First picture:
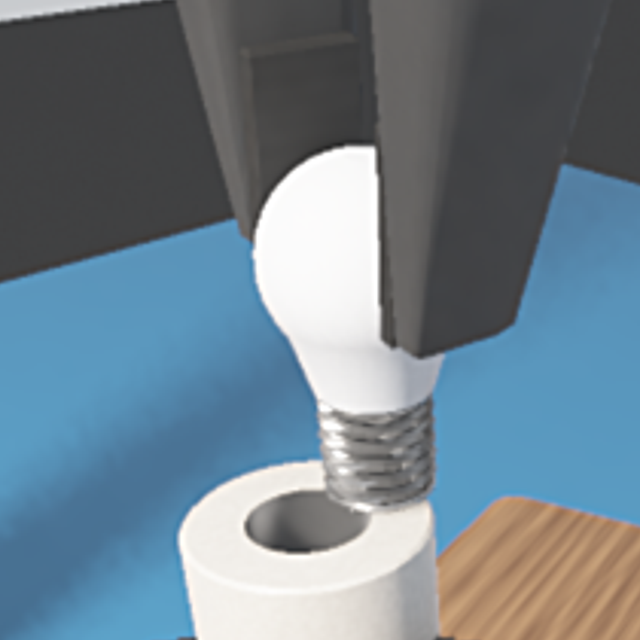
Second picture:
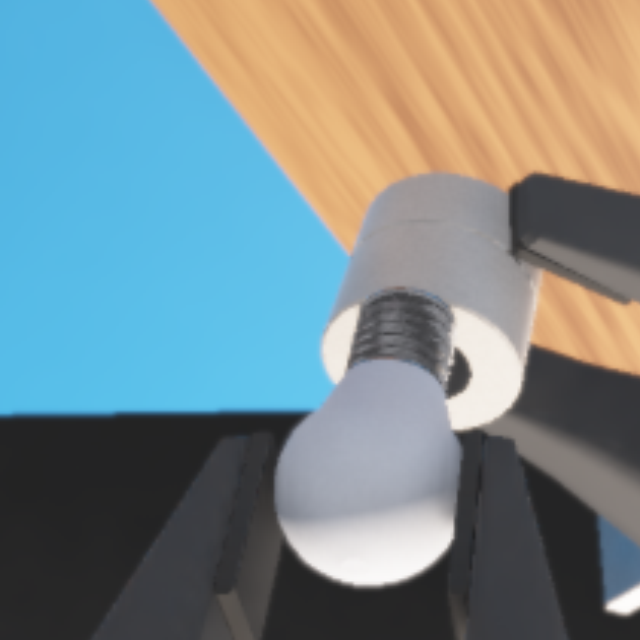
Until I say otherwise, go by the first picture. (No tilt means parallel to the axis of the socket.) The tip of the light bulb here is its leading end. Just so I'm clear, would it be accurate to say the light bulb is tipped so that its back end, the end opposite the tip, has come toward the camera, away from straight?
Yes
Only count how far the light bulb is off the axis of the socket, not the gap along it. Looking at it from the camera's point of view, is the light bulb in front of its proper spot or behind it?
behind
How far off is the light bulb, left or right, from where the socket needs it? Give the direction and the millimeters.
7.8 mm right
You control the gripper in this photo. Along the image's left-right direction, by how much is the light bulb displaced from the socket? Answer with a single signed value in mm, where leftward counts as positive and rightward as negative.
-7.8 mm
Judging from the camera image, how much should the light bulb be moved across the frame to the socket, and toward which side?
7.8 mm toward the left
